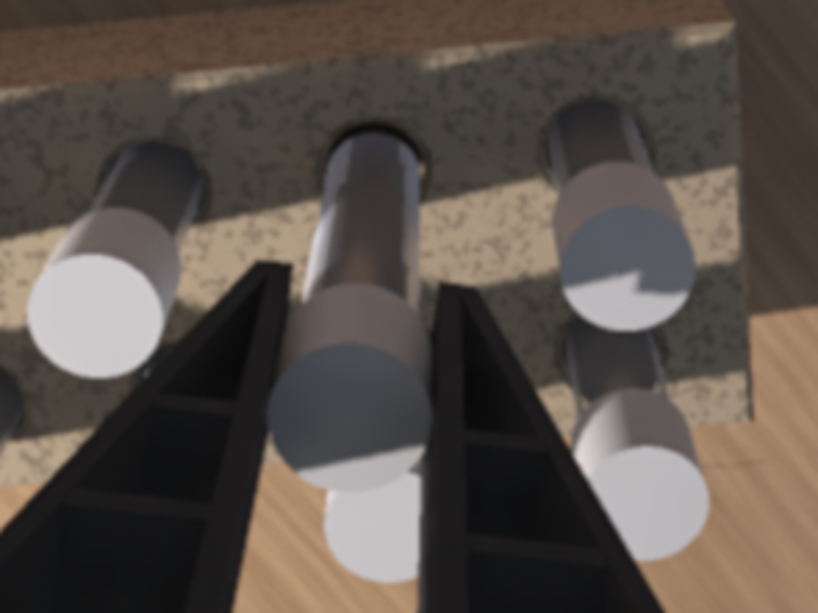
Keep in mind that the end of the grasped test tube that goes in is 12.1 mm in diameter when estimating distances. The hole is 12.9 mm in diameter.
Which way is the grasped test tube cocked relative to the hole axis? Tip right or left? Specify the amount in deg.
0°
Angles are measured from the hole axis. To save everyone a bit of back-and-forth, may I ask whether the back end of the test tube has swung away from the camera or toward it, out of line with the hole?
Toward
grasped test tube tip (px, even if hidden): [373, 176]
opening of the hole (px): [374, 171]
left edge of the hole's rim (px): [325, 165]
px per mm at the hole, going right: 7.7
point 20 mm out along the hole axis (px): [367, 230]
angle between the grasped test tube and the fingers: 3°
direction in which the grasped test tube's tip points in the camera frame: [-0.01, -0.25, 0.97]
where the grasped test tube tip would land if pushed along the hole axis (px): [374, 171]
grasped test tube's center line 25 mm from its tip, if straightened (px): [365, 253]
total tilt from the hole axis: 2°
